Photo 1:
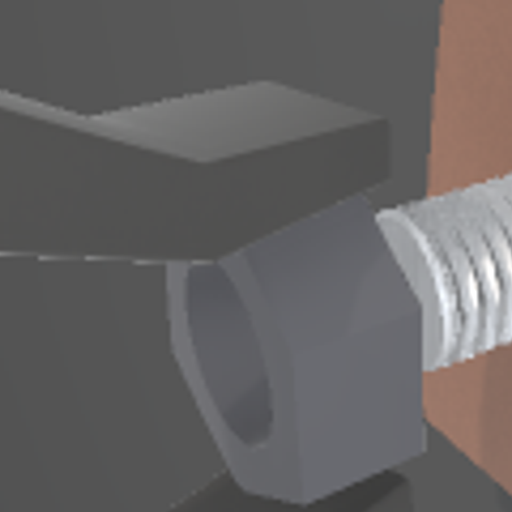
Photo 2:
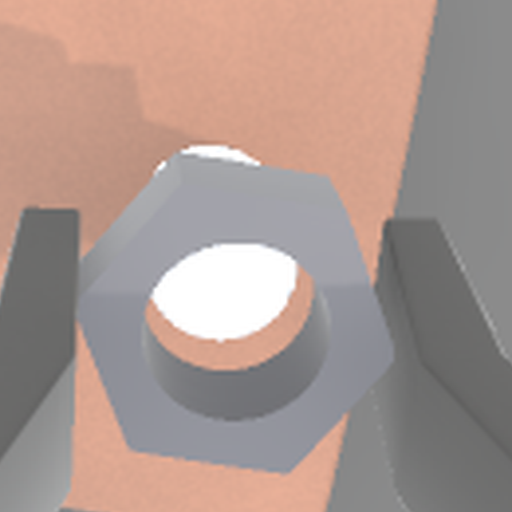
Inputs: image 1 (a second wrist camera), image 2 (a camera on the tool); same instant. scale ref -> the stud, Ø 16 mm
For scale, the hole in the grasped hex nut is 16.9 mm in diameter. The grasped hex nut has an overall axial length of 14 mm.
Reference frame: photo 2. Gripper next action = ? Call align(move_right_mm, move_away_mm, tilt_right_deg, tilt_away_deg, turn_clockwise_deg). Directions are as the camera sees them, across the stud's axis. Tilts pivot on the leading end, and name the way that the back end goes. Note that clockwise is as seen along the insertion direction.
align(-0.1, -0.2, 0, 0, 0)

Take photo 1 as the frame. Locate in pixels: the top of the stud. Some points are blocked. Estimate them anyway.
(401, 293)

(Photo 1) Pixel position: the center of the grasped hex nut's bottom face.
(348, 310)

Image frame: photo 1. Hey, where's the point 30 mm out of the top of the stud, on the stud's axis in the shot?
(128, 387)

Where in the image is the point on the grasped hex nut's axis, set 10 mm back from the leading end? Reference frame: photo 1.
(259, 341)

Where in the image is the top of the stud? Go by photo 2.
(222, 269)

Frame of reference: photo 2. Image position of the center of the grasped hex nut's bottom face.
(227, 289)

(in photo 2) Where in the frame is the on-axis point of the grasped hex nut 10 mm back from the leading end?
(233, 321)

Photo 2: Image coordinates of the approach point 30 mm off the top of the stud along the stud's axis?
(243, 371)

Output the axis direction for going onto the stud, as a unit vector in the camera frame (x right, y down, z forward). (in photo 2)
[-0.01, -0.07, 1.00]

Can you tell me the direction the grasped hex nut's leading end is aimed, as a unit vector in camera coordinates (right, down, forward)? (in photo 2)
[-0.01, -0.07, 1.00]

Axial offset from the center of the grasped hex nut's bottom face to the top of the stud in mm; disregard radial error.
6.3 mm

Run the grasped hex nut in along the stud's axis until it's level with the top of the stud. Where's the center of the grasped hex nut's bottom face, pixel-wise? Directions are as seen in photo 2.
(223, 271)

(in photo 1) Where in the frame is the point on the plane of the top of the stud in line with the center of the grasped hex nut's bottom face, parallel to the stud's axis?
(401, 292)
